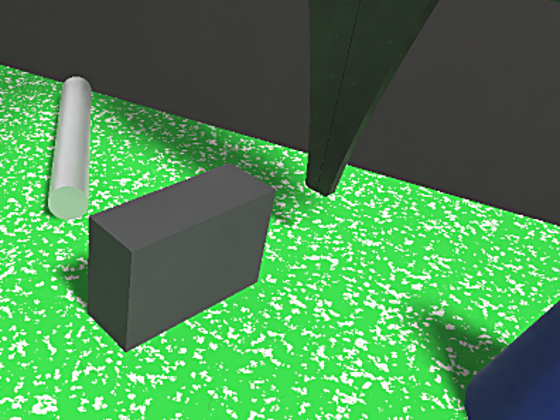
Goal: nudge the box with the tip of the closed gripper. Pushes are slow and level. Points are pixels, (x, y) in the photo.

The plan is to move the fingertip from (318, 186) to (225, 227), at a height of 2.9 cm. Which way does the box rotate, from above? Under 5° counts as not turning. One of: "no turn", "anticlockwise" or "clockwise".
no turn
